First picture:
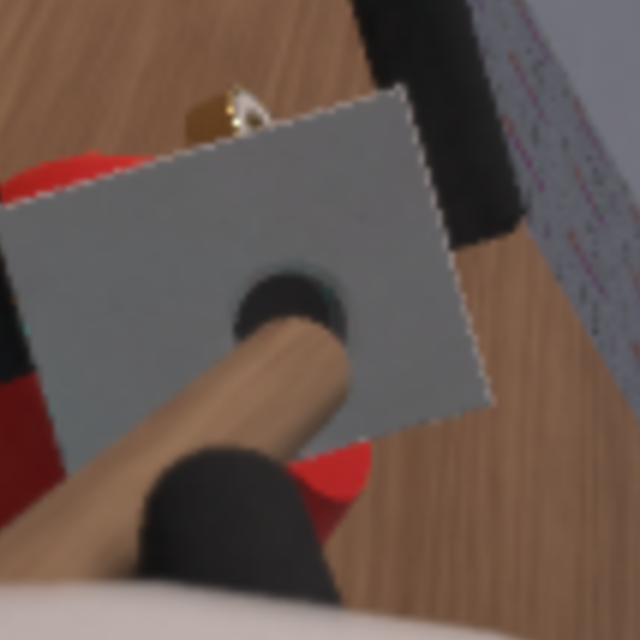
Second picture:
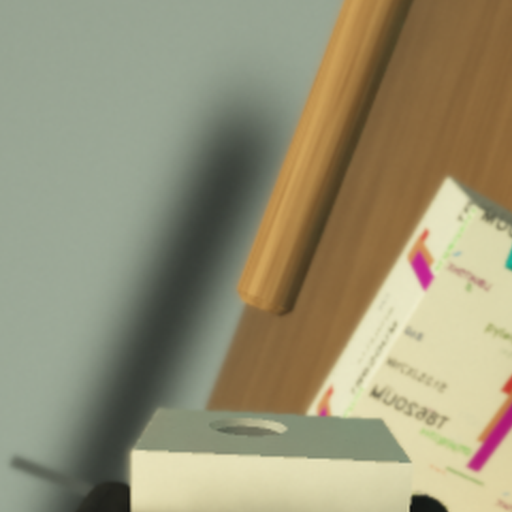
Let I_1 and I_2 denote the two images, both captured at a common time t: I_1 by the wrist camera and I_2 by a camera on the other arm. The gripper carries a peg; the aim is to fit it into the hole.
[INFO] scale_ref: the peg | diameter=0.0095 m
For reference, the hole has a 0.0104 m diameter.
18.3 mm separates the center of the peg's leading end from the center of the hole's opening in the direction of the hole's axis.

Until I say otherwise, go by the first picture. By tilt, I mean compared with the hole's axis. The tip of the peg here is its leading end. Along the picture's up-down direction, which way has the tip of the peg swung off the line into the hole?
Upward
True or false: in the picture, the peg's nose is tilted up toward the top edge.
True
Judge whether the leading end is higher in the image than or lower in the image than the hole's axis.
Lower
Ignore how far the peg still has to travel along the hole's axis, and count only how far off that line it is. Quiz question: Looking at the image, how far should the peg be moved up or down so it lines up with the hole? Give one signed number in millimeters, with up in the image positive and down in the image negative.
+2.9 mm
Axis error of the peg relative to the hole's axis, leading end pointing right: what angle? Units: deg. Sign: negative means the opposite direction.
16
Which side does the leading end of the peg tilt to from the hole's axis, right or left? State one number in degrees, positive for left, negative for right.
-16
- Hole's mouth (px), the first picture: x=291, y=329
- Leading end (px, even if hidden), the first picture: x=298, y=370
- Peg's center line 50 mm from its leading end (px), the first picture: x=116, y=535
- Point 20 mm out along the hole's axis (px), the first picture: x=305, y=336
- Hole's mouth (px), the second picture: x=248, y=426
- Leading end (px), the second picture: x=261, y=309
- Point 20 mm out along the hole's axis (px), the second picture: x=253, y=298
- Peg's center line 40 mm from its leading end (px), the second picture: x=359, y=51
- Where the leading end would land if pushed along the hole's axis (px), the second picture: x=255, y=423
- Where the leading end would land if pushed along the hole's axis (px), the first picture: x=286, y=361
